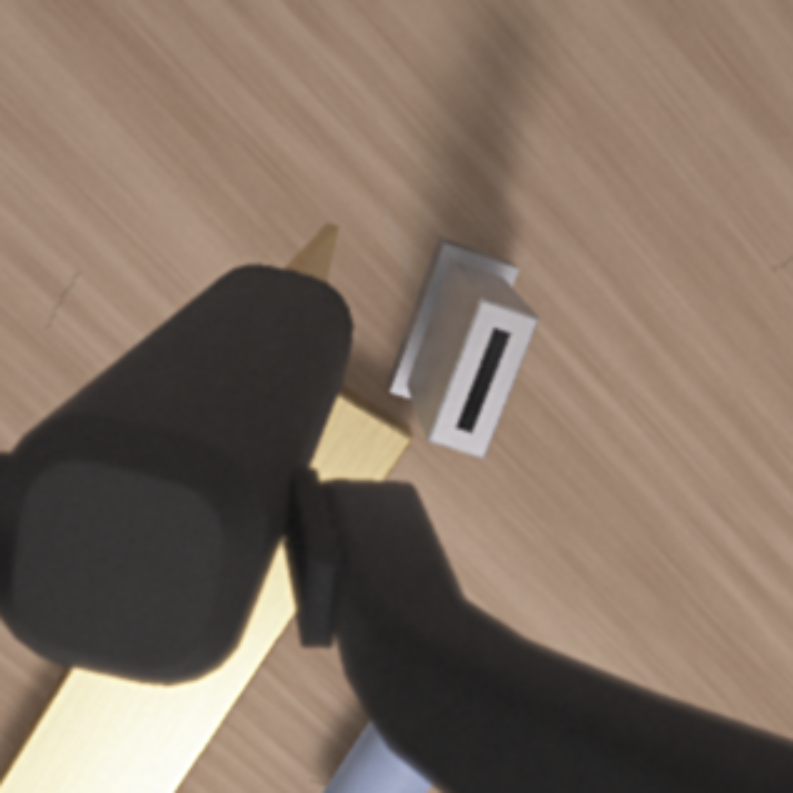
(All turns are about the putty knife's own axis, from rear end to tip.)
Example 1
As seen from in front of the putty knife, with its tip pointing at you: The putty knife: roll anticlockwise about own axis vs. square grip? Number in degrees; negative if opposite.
8
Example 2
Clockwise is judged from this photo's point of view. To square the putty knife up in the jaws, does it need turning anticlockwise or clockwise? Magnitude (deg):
8 degrees anticlockwise
